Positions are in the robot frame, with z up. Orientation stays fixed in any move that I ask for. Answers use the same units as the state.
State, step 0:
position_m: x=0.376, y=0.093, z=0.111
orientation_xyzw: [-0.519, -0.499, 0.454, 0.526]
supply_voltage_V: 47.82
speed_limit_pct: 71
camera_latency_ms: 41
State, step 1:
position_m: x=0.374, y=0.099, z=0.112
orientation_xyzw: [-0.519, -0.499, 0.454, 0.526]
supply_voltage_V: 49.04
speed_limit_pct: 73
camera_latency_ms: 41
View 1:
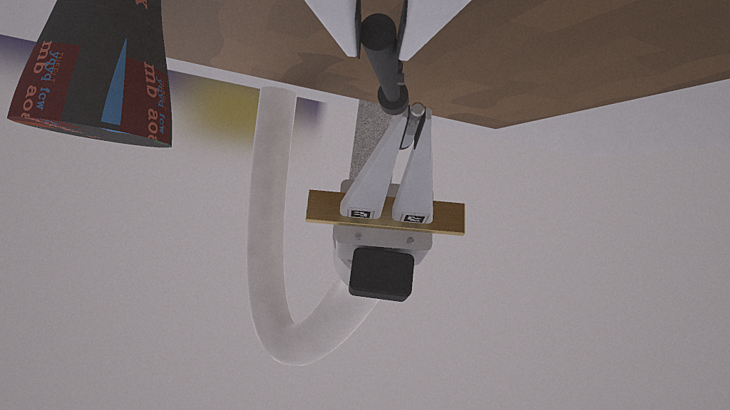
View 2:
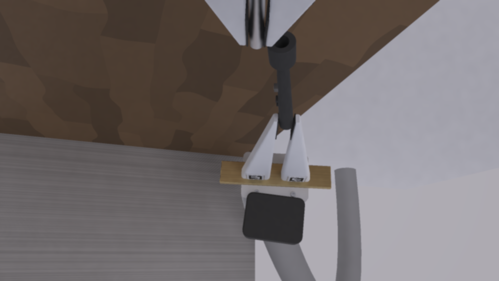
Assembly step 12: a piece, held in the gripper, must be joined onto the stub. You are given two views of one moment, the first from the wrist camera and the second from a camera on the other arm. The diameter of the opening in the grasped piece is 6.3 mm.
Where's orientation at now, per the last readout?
[-0.519, -0.499, 0.454, 0.526]
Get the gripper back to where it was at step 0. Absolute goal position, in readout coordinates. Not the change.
x=0.376, y=0.093, z=0.111
